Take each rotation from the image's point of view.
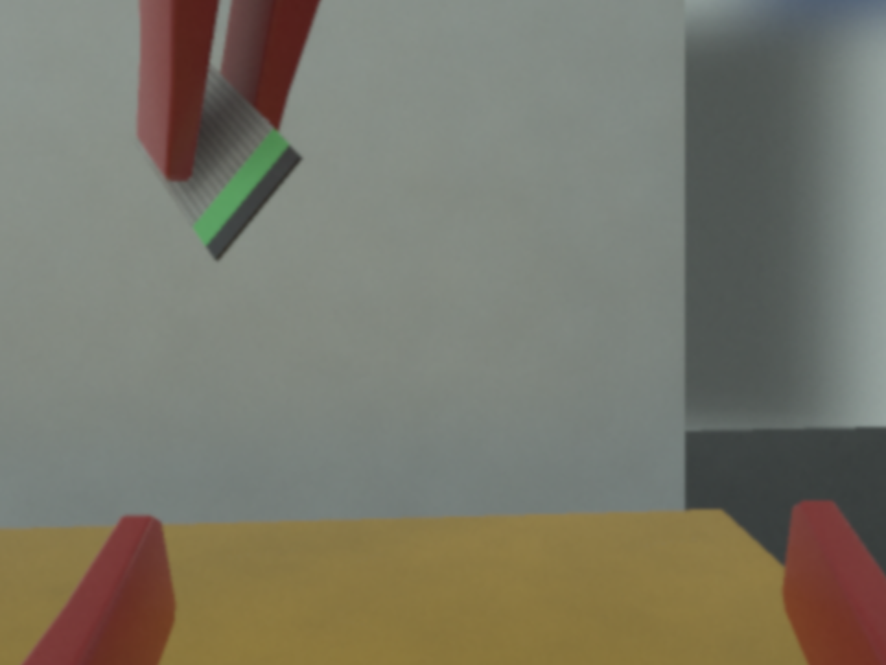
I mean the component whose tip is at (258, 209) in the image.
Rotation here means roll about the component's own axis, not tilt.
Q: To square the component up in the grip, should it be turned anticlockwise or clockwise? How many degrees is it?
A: 31° anticlockwise
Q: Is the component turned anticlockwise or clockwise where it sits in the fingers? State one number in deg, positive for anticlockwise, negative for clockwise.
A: -31
